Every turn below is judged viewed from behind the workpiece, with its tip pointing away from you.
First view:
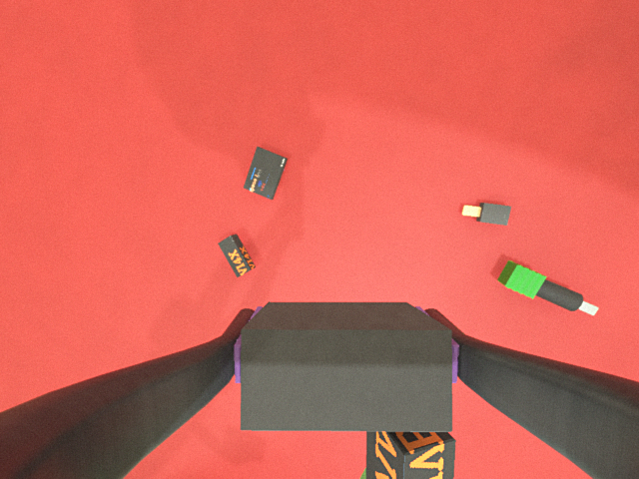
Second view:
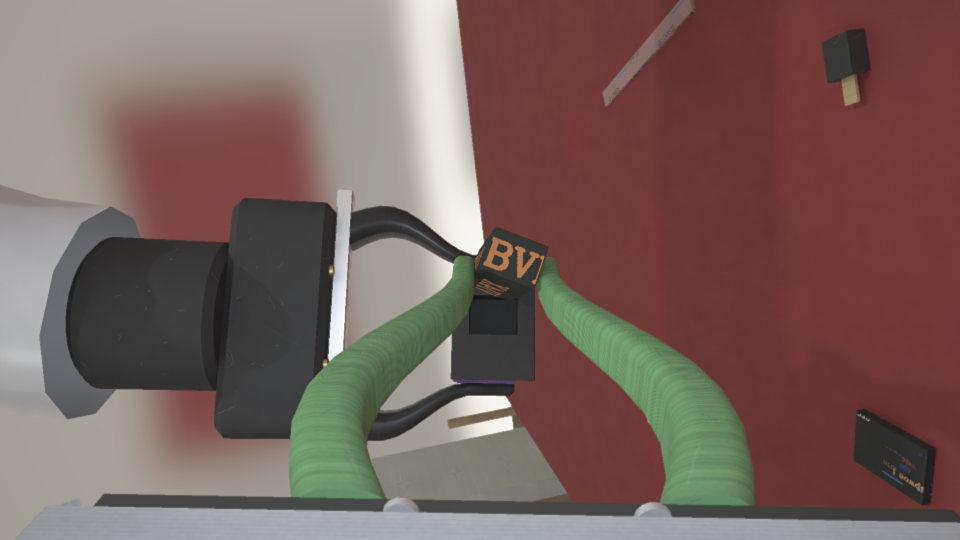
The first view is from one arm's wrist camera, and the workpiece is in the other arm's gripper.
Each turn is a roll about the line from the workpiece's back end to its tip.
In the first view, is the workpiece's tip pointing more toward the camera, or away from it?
Toward
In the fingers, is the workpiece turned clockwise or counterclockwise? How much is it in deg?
19 deg clockwise
